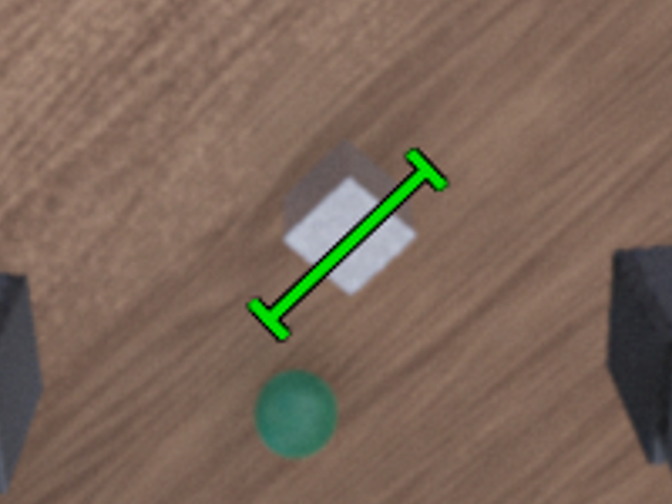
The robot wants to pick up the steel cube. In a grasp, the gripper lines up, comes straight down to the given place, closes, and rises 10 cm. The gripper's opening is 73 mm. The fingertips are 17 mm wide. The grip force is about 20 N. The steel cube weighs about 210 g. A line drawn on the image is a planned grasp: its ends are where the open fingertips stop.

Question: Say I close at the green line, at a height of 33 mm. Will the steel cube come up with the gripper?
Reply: No.
